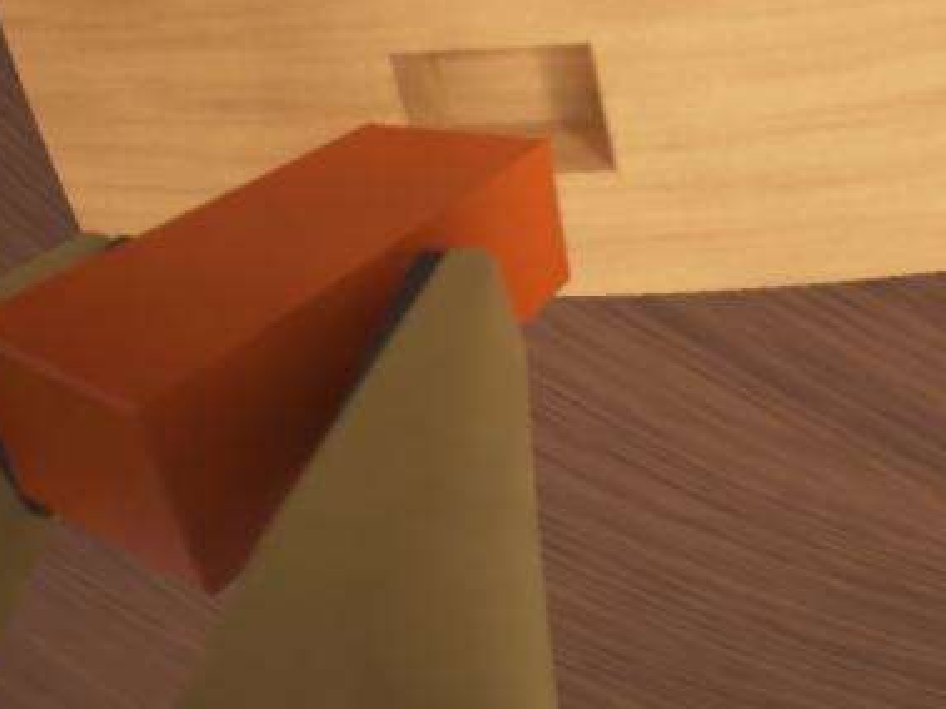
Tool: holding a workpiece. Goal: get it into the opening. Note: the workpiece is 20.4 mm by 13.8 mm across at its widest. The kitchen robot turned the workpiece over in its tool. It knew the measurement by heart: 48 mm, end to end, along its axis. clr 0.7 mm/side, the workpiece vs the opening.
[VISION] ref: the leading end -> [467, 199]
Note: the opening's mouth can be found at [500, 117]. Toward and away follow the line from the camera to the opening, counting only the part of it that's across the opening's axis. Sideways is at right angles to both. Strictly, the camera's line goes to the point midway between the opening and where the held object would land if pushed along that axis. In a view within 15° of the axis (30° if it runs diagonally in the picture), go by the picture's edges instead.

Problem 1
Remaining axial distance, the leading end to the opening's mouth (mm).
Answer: 13.4 mm
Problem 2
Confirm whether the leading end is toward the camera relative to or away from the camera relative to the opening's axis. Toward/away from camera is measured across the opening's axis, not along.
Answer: away
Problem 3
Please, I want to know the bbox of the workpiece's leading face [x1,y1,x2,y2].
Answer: [370, 121, 573, 277]
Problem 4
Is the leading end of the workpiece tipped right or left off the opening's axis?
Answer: right
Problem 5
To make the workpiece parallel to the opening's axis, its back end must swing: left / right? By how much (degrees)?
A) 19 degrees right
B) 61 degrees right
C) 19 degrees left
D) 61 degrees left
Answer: A
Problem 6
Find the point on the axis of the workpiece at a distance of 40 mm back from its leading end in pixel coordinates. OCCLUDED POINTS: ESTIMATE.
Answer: [156, 403]
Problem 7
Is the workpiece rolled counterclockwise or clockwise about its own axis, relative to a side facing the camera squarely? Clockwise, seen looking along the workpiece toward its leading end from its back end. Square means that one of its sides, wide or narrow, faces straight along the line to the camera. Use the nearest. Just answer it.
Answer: clockwise
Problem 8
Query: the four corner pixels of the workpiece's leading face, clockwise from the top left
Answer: [370, 121], [551, 137], [573, 277], [395, 251]
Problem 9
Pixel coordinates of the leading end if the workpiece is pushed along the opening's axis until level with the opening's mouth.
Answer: [502, 127]
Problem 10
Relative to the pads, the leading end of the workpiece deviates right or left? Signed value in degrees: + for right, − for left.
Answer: 14
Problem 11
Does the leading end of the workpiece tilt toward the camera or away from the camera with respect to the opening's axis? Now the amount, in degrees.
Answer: away, 1 degree
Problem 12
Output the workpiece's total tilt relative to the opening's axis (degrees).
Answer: 19 degrees
